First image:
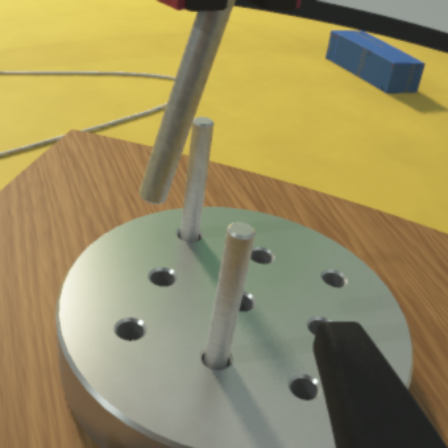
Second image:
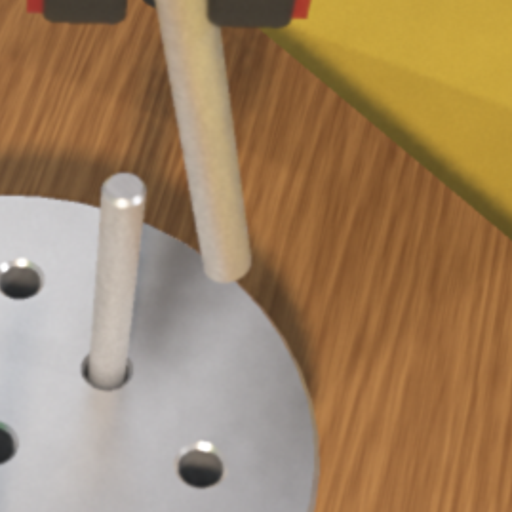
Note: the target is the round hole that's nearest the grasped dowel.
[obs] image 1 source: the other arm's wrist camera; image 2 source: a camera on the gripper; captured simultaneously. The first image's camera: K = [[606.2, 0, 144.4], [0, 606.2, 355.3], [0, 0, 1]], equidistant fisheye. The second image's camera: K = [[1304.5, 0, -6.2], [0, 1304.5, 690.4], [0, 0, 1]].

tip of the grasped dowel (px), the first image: [151, 198]
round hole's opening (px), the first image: [130, 329]
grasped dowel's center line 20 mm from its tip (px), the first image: [180, 110]
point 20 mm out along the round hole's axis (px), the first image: [133, 267]
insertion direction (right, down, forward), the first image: [-0.05, 0.68, 0.73]
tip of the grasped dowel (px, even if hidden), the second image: [228, 267]
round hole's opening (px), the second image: [201, 465]
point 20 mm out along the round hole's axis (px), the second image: [219, 385]
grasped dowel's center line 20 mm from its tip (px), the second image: [208, 145]
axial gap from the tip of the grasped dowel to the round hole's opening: 40.2 mm
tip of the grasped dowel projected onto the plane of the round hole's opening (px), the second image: [190, 448]
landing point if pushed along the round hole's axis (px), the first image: [141, 335]
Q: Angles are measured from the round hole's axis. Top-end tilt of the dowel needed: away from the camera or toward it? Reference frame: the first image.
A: The top end needs tilting 7° toward the camera.
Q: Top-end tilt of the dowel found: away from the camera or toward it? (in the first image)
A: The top end is tilted 7° away from the camera.
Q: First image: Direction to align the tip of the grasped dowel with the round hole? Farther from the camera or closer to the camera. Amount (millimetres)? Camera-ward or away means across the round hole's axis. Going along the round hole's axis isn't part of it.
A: 1.9 mm farther
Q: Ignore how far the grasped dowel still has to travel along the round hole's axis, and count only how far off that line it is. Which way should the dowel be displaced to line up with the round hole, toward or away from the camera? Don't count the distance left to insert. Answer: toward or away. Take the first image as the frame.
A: away
